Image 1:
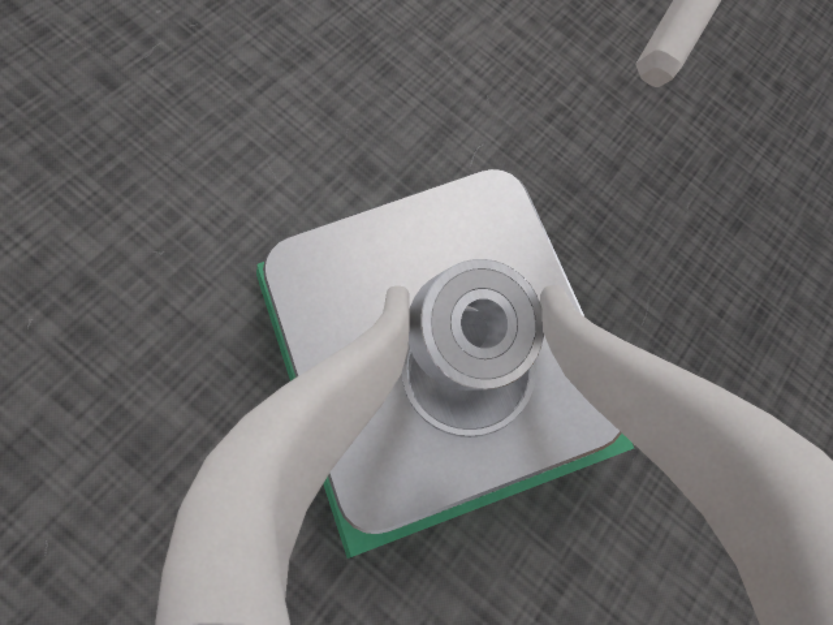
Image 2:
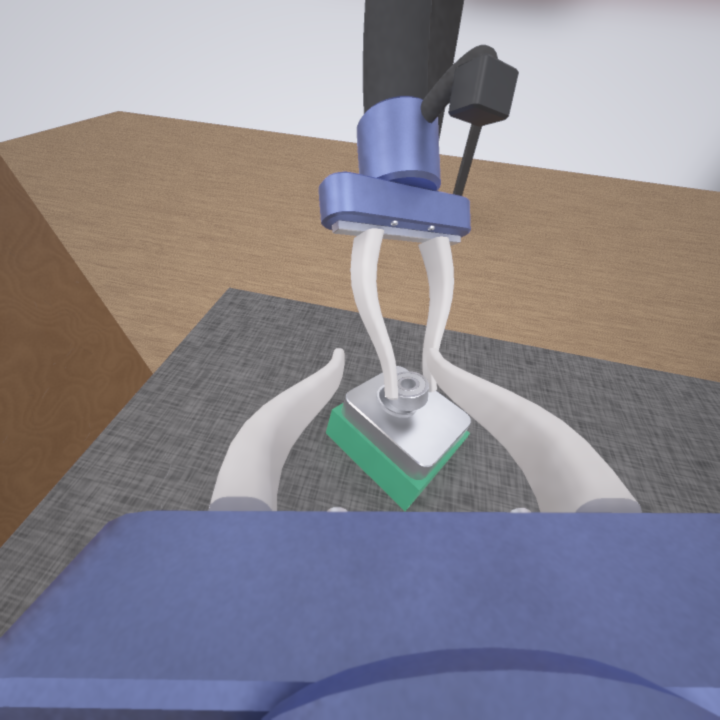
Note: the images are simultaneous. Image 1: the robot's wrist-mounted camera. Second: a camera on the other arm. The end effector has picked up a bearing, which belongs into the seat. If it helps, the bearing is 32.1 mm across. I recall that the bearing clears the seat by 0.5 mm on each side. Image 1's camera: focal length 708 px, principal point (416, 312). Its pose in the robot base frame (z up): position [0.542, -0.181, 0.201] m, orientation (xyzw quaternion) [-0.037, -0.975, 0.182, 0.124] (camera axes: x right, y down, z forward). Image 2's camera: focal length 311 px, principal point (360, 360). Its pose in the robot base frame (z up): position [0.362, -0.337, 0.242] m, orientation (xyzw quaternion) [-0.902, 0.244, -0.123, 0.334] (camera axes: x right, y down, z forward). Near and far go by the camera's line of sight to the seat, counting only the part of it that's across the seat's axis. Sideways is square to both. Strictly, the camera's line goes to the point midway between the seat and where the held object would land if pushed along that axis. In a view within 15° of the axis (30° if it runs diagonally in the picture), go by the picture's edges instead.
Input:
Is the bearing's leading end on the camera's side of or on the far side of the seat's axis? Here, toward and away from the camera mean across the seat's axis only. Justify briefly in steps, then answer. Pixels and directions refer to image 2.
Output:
Image 2: leading end at (408, 396), seat at (398, 398)
Image 1: leading end at (465, 328), seat at (468, 367)
Let g be the gap along the axis, d the offset away from image 2's camera, and s the offset to the right in image 2
s ≈ 7.0 mm
In image 2 it looks 4.7 mm out along the axis: 0.76 g + 0.65 d - 0.01 s = 4.7
In image 1 it looks 9.7 mm out along the axis: 0.22 g - 0.8 d + 0.56 s = 9.7
Solving: g = 10.1 mm, d = -4.5 mm
Answer: Camera's side
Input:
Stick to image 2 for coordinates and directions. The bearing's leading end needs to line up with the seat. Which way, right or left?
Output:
Left
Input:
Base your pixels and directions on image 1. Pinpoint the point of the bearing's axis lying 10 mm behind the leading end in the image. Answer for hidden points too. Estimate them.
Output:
(478, 325)
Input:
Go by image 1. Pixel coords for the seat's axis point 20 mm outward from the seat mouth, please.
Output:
(472, 350)
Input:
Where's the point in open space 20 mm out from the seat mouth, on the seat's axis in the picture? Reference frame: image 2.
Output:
(405, 381)
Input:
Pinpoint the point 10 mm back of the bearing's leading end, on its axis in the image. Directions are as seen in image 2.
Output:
(408, 387)
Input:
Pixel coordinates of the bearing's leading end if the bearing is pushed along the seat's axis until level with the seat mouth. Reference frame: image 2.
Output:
(404, 405)
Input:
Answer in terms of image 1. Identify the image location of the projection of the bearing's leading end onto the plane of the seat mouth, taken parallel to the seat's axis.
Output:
(463, 338)
